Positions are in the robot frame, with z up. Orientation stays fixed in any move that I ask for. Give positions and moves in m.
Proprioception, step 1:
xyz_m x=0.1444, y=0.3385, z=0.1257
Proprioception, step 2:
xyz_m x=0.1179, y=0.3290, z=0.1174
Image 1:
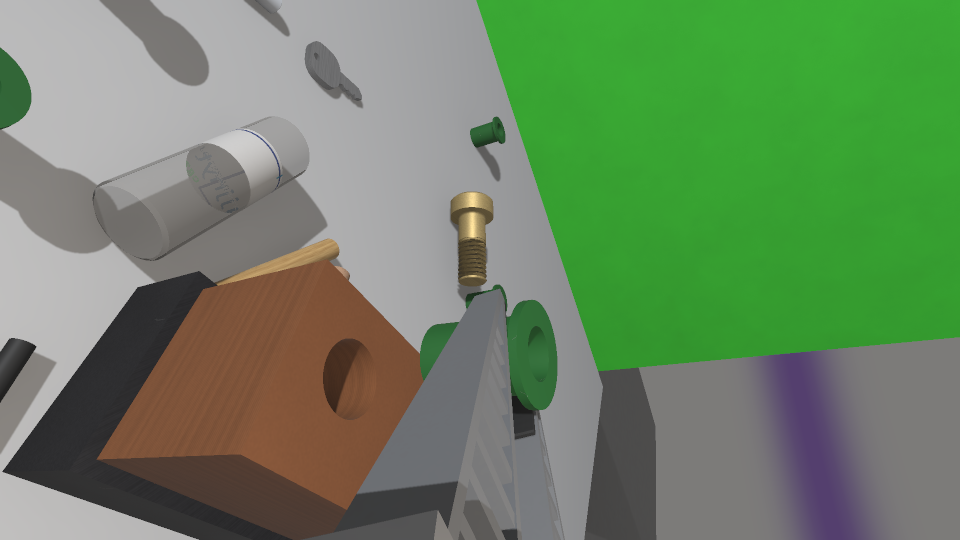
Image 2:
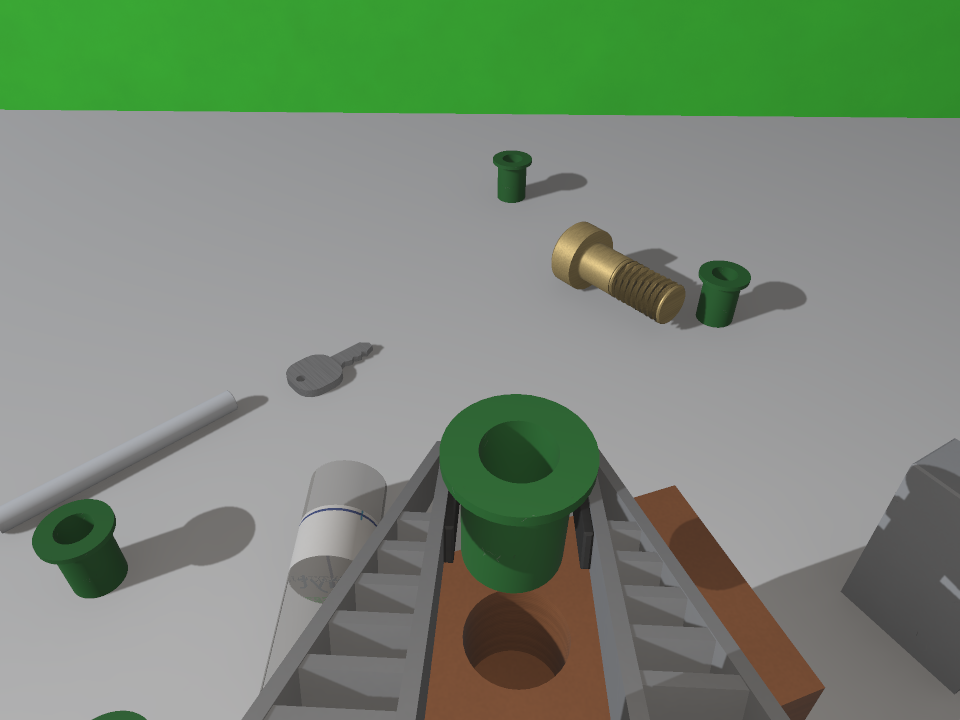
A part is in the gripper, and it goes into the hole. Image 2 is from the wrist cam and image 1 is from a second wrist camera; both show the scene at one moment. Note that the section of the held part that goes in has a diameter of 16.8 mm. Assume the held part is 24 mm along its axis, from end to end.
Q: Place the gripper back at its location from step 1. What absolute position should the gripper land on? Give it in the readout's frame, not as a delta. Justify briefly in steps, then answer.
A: Now at x=0.1179, y=0.3290, z=0.1174
Move by x=0.0265, y=0.0095, z=0.0083
x: 0.1179 + 0.0265 = 0.1444
y: 0.3290 + 0.0095 = 0.3385
z: 0.1174 + 0.0083 = 0.1257
So: x=0.1444, y=0.3385, z=0.1257
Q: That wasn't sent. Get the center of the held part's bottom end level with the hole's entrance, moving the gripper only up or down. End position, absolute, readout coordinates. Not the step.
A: x=0.1179, y=0.3290, z=0.0909
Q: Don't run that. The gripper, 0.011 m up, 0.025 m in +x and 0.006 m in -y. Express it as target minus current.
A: x=0.0250, y=-0.0060, z=0.0110
